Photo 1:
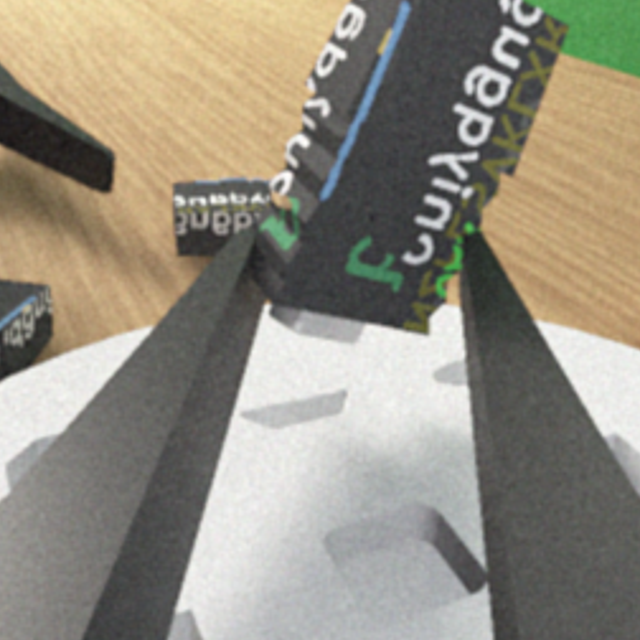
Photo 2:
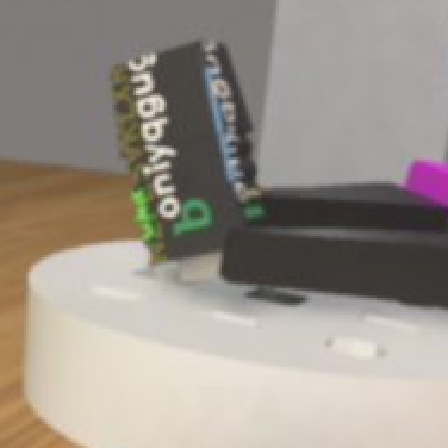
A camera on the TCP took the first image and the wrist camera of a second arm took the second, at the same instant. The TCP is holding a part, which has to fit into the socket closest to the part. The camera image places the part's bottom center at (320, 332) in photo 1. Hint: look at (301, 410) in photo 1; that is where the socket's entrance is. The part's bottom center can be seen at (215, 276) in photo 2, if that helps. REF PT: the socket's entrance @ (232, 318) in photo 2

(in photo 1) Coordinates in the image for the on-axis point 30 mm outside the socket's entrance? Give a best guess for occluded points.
(311, 221)

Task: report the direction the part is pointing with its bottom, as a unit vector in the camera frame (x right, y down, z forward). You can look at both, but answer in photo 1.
[-0.41, 0.89, 0.19]

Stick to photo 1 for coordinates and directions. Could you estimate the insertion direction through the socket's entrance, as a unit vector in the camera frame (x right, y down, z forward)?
[-0.10, 0.93, 0.37]

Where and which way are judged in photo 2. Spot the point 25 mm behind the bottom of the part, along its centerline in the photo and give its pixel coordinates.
(194, 175)

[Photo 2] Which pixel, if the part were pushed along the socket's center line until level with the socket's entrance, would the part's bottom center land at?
(210, 317)

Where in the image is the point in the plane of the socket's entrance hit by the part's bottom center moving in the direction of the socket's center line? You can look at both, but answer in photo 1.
(316, 391)

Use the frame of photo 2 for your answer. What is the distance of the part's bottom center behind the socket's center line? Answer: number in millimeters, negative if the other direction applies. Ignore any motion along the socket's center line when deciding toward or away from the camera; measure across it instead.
-2.1

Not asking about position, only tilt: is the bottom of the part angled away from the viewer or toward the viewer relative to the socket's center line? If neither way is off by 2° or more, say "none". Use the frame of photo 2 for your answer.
toward

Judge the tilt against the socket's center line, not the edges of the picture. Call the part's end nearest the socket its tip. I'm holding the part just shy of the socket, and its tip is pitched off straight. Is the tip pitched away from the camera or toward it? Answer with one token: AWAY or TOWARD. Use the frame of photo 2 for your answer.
TOWARD

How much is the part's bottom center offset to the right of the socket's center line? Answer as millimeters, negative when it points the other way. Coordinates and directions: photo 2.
-5.1

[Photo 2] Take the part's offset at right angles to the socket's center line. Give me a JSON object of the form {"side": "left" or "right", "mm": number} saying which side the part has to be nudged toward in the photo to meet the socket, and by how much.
{"side": "right", "mm": 5.1}

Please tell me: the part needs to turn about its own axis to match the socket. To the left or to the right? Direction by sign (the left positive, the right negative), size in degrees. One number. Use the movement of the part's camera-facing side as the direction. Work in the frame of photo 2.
-2

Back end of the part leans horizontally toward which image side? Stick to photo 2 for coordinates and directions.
Left

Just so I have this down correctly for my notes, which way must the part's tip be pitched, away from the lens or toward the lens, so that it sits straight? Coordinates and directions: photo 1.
Away

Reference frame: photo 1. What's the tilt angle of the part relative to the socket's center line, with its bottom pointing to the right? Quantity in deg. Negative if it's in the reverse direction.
-20

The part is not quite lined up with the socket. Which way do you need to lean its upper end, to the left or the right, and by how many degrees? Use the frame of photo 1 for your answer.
To the left, 20°
